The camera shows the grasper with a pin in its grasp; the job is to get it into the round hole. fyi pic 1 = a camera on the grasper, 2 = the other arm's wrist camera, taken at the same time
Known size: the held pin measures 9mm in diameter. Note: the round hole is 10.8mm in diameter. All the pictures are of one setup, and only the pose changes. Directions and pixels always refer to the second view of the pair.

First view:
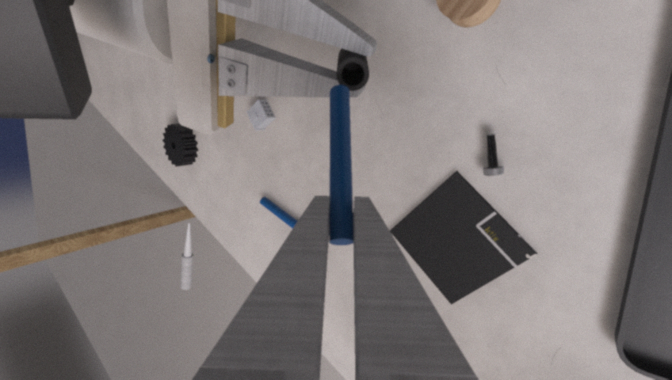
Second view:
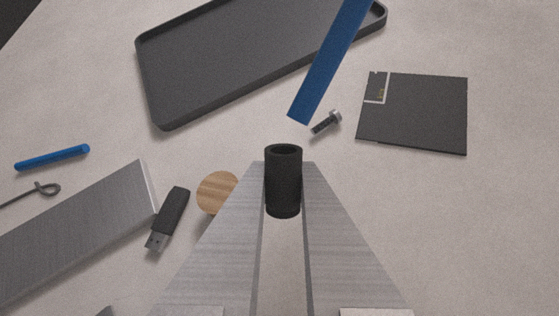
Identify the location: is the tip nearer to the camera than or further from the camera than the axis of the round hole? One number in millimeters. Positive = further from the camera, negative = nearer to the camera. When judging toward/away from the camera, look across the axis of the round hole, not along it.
-5.0
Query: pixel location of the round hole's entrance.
[283, 149]
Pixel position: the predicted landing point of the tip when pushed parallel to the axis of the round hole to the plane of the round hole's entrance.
[295, 153]
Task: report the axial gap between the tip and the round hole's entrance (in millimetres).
13.2 mm

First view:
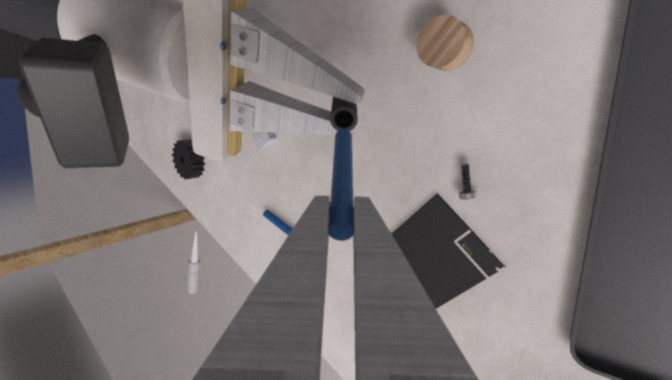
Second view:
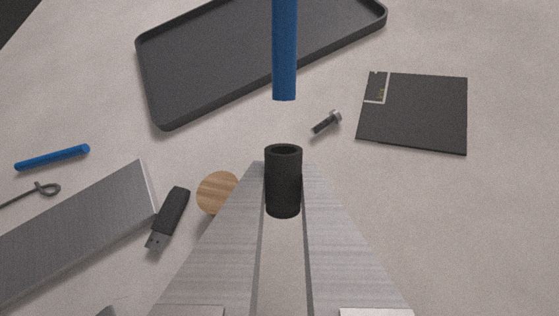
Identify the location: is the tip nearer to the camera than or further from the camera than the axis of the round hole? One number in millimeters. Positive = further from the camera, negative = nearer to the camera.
0.0
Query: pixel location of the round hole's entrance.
[283, 149]
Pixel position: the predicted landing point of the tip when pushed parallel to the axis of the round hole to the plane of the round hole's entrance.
[283, 149]
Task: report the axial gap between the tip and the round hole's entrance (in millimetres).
20.2 mm

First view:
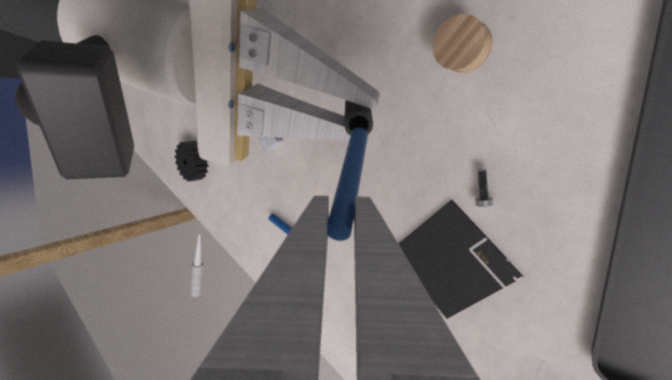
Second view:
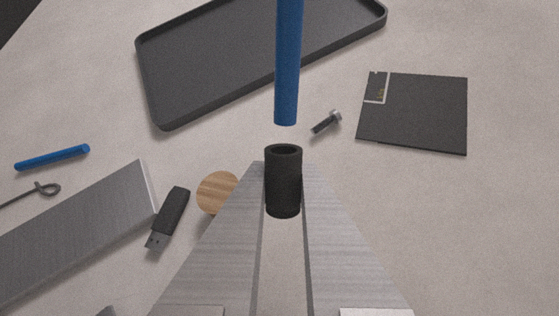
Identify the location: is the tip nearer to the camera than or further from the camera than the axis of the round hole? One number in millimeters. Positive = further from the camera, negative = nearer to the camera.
+0.1
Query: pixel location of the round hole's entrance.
[283, 149]
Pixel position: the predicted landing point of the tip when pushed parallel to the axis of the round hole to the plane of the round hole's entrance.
[284, 149]
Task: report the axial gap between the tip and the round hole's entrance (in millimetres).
11.2 mm

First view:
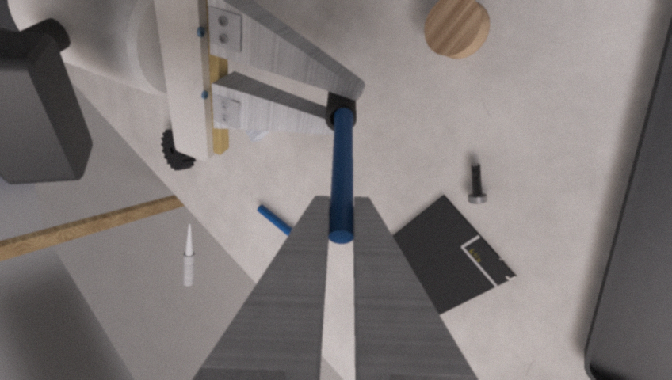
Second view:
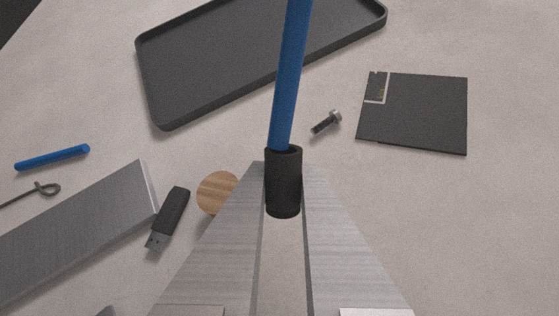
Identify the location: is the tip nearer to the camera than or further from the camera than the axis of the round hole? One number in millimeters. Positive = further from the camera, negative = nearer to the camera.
+1.0
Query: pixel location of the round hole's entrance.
[283, 149]
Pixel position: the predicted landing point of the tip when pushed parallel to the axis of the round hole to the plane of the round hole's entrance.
[277, 148]
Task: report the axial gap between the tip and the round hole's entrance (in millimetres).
0.8 mm
